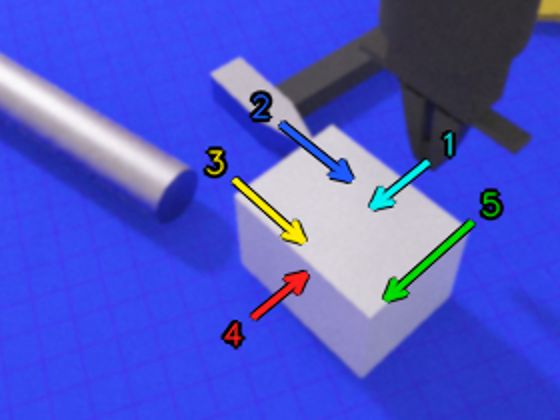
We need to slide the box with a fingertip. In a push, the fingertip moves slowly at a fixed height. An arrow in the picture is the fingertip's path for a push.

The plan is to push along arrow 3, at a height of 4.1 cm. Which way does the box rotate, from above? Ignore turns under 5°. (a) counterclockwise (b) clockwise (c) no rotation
a
